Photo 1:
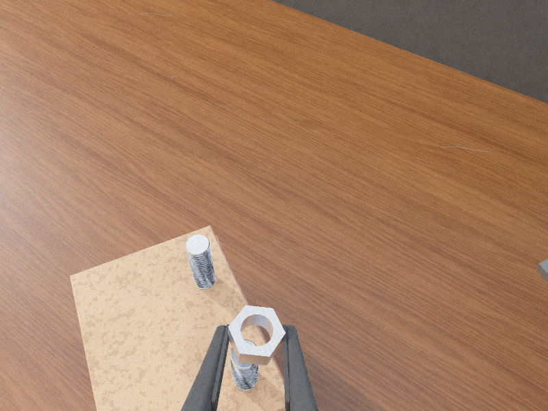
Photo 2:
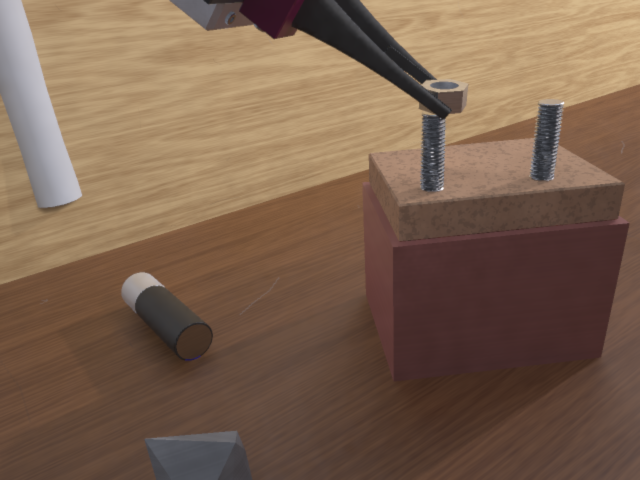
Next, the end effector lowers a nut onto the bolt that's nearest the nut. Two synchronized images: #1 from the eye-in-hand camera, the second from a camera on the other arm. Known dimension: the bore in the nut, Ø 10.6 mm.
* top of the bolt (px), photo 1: (244, 353)
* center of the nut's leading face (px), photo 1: (254, 339)
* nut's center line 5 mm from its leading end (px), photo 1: (256, 334)
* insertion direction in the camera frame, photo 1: [-0.05, 0.60, 0.80]
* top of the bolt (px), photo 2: (434, 112)
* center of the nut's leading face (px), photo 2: (442, 107)
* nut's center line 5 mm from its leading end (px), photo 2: (443, 94)
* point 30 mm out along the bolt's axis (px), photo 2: (436, 30)
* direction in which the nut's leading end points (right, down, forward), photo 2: [0.04, 0.85, 0.52]
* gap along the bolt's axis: 2.6 mm
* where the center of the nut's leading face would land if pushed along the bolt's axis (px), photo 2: (442, 114)
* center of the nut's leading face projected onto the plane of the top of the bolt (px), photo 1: (254, 342)

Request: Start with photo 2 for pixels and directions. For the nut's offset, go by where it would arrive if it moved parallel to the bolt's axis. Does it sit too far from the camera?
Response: No.

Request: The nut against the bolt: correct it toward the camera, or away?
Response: away

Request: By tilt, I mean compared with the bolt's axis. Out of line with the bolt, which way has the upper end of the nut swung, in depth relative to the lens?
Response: Toward the lens

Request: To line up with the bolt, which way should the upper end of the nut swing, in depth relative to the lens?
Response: Away from the lens

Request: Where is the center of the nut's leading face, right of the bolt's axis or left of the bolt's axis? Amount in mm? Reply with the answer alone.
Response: right, 3.1 mm

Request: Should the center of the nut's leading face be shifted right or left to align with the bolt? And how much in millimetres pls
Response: left, 3.1 mm

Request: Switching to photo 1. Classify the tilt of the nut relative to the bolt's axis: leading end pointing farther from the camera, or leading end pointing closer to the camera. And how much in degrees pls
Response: closer, 3 degrees

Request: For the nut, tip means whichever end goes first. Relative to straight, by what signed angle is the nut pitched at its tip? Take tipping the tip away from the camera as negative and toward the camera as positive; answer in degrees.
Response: +3°
